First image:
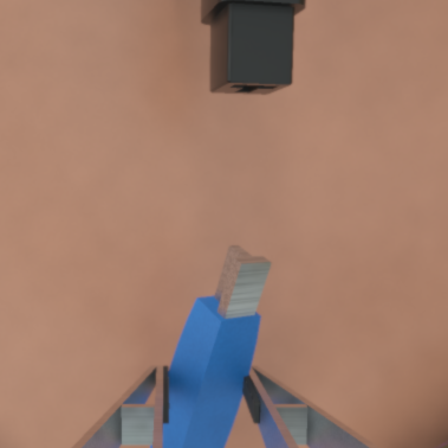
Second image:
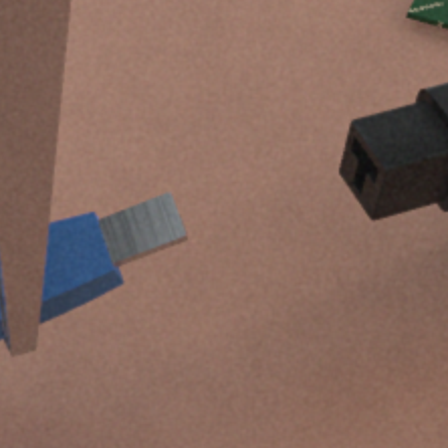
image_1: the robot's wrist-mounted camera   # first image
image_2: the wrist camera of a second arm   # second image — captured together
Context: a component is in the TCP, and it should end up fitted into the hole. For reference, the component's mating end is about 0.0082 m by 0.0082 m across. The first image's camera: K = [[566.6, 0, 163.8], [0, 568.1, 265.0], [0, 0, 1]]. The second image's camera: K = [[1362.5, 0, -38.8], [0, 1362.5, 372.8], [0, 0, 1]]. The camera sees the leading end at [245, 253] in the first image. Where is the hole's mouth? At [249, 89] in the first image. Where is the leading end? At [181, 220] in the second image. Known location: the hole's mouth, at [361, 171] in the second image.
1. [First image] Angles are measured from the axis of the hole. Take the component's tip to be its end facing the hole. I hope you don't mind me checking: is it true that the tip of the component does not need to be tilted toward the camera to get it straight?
Yes
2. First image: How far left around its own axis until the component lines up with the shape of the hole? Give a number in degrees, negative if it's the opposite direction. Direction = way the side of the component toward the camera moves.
20
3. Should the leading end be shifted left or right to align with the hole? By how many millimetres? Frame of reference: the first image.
0 mm
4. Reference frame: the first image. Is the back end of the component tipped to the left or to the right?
left
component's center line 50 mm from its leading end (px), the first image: [190, 433]
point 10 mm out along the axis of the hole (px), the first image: [248, 140]
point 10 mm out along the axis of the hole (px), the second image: [308, 185]
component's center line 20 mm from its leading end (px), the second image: [71, 262]
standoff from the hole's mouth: 33 mm
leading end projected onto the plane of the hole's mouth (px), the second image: [360, 171]
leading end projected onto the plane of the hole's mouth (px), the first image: [248, 89]
